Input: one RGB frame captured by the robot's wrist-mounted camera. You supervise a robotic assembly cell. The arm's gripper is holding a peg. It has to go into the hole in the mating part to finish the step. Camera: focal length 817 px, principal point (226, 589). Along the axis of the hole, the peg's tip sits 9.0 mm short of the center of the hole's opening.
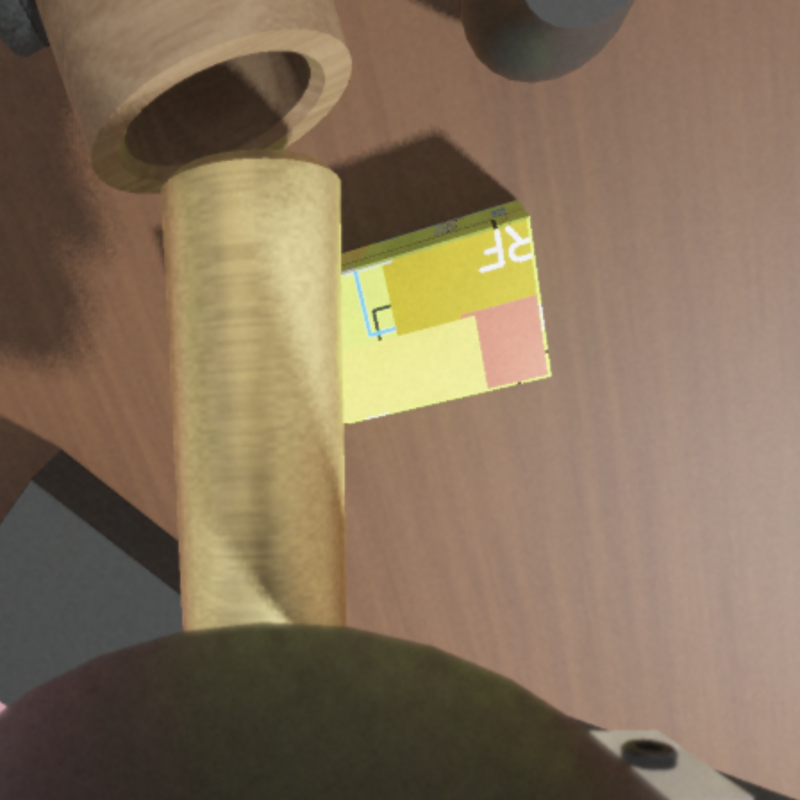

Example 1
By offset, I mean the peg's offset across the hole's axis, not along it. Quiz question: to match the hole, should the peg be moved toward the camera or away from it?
Toward it
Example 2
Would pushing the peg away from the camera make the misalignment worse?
Yes
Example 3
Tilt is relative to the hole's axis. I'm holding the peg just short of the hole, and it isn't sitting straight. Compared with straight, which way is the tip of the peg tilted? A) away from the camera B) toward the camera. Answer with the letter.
B
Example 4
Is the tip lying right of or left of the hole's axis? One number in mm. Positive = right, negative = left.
1.7
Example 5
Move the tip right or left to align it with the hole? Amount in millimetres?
left, 1.7 mm
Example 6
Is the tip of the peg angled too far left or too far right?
Too far right
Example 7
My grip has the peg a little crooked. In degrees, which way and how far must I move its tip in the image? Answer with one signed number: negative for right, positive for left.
17.2°
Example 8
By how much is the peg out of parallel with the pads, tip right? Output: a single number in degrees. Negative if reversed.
0.0
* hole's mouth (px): (221, 122)
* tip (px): (249, 177)
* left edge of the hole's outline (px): (132, 161)
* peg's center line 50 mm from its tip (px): (259, 471)
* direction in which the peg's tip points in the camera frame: [-0.04, -0.99, -0.17]
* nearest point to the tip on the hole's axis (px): (238, 175)
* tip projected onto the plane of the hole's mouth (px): (232, 125)
